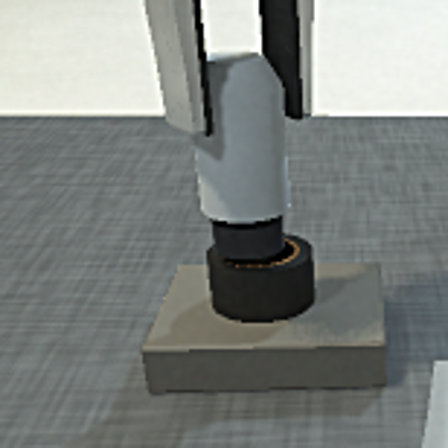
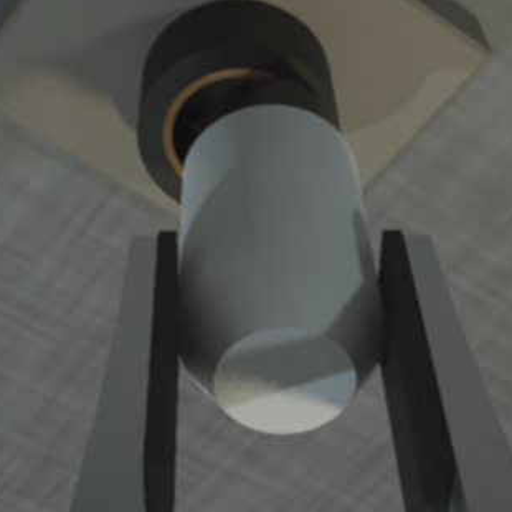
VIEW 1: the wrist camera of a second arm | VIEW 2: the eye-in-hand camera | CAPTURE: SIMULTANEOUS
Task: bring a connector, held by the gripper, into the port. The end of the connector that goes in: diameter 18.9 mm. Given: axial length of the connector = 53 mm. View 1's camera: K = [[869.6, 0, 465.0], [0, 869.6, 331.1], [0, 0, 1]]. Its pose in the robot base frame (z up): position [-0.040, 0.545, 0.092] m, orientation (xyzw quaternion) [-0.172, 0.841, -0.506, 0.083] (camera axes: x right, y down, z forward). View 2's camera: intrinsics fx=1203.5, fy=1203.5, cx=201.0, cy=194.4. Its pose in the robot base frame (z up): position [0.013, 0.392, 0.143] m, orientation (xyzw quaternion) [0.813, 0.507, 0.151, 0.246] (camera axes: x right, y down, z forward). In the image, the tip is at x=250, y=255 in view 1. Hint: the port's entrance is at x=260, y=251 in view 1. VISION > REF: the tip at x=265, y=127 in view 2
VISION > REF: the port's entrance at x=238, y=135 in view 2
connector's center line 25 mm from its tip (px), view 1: x=242, y=166
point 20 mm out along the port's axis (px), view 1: x=254, y=182
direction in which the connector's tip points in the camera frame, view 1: [-0.04, 0.88, 0.47]
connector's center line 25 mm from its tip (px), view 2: x=273, y=228
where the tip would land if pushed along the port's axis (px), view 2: x=265, y=125
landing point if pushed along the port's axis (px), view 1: x=250, y=256
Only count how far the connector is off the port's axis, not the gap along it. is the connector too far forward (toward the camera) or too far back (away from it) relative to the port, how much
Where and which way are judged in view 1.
too far forward, 3 mm
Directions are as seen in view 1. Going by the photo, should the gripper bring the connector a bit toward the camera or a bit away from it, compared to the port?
A bit away from the camera, 3 mm.
